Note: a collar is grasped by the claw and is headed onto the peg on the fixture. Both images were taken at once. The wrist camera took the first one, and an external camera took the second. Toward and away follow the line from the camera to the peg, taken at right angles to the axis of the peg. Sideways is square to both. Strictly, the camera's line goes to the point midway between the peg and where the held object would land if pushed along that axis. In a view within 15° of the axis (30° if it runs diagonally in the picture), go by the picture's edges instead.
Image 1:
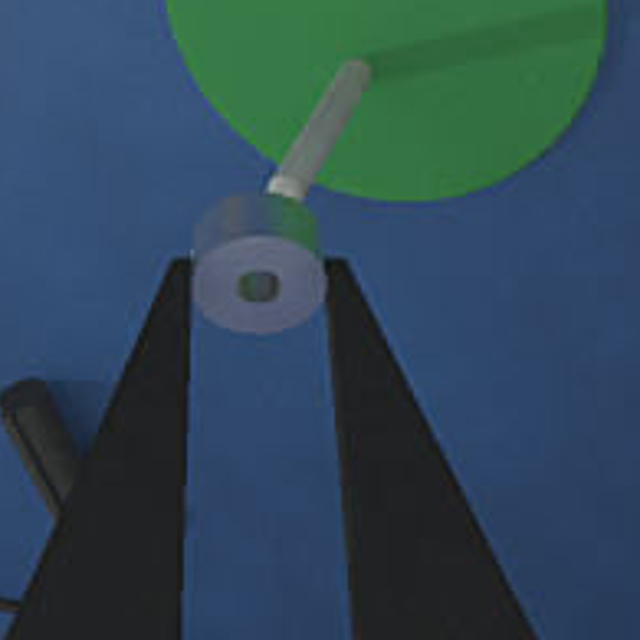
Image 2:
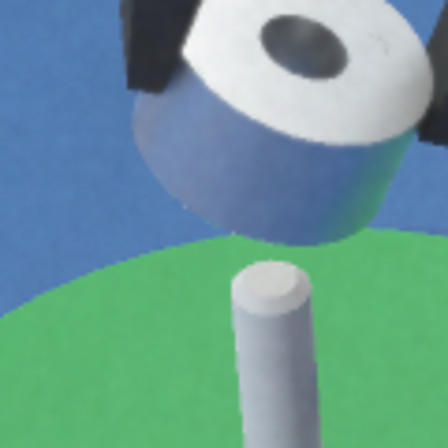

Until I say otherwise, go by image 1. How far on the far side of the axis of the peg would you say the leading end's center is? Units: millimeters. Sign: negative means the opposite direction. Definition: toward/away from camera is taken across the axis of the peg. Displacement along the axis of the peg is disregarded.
0.1
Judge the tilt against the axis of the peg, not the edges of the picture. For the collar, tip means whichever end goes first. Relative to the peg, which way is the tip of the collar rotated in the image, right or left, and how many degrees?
Left, 21 degrees
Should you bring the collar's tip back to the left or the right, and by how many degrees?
The right, 21°
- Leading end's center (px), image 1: (257,239)
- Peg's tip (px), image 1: (284,195)
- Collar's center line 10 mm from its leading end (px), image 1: (259,284)
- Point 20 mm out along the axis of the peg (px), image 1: (240,267)
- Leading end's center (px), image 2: (259,152)
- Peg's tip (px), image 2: (270,278)
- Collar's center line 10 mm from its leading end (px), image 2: (302,52)
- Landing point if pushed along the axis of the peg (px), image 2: (270,280)
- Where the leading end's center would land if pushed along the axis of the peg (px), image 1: (284,196)
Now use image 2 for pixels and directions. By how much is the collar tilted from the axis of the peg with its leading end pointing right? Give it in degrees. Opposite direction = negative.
-21
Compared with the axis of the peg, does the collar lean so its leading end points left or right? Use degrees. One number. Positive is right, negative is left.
-21
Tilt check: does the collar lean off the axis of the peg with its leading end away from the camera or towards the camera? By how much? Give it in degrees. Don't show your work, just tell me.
Away, 3°
